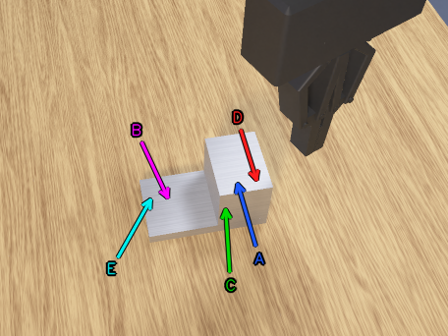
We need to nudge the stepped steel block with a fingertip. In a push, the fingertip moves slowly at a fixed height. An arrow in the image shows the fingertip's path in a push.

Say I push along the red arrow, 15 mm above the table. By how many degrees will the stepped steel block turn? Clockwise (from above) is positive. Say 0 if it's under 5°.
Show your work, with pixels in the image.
The push goes from [240, 130] to [256, 179].
In the image, it goes mostly down.
The center of mass is at [224, 186]. Projected to the push's height, it's at [223, 191].
The push's line passes right of the center of mass.
Pushing down, right of the center of mass, turns it clockwise.
Answer: 29
